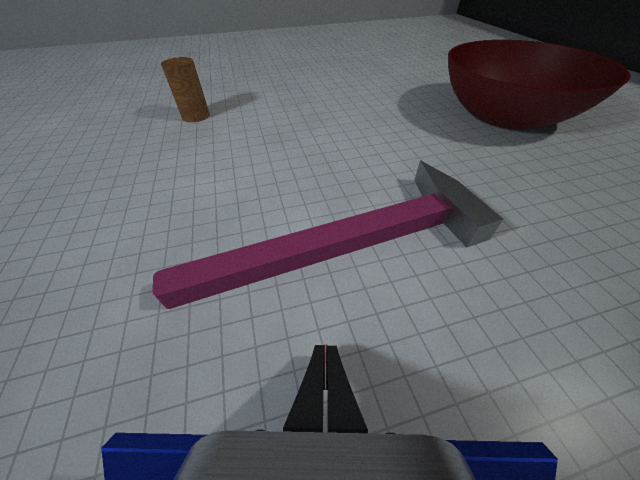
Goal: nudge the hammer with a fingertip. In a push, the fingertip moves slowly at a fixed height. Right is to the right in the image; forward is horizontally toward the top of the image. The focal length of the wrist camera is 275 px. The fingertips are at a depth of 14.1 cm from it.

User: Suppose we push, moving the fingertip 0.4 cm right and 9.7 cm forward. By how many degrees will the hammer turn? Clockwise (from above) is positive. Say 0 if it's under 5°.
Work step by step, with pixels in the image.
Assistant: The push goes from [325, 351] to [328, 219].
In the image, it goes mostly up.
The center of mass is at [435, 209].
The push's line passes left of the center of mass.
Pushing up, left of the center of mass, turns it clockwise.
Answer: 17
